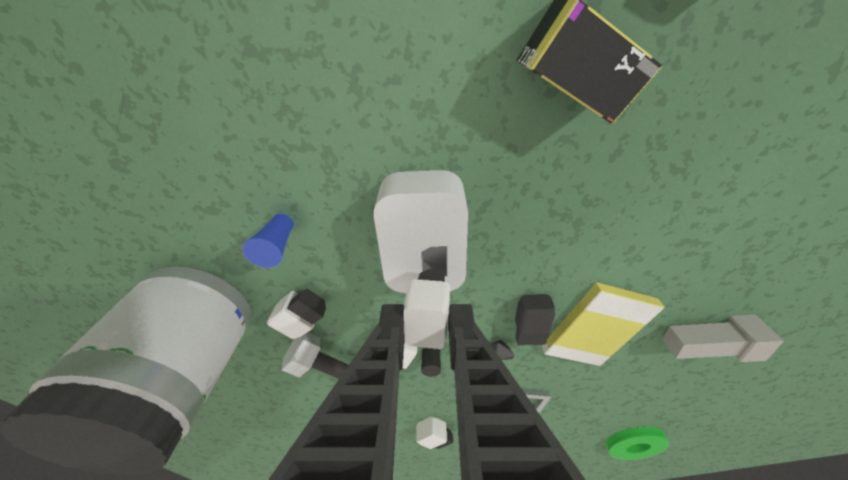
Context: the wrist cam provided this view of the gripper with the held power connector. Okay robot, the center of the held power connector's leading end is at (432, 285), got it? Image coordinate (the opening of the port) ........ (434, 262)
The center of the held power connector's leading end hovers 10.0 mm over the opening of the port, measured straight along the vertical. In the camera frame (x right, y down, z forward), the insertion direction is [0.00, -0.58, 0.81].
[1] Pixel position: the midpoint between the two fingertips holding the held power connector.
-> (426, 314)
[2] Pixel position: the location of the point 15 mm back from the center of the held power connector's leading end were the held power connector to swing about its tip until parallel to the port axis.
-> (432, 309)
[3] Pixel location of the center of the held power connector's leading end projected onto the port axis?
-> (434, 276)
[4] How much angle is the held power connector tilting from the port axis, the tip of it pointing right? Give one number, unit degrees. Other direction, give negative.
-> 7
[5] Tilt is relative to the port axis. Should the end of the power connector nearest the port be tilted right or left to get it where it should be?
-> left
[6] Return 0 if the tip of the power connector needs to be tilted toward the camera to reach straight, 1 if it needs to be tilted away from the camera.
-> 0
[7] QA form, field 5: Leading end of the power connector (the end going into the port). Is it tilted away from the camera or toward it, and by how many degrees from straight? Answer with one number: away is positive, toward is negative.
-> 7°
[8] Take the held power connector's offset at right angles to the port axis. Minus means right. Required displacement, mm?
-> -1.4 mm
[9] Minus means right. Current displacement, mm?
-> 1.4 mm
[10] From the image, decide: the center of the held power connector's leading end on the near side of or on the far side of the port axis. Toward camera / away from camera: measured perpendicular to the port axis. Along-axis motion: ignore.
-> far side
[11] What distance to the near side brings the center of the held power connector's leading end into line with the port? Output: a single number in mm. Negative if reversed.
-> 5.5
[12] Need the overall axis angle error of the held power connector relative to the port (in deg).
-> 10 deg
